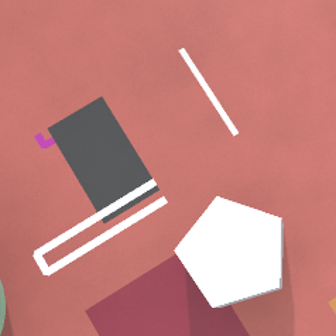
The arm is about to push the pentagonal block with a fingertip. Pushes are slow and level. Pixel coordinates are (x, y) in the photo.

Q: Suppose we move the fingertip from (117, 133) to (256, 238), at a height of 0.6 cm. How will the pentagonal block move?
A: It slides, and turns clockwise by about 50° (seen from above).
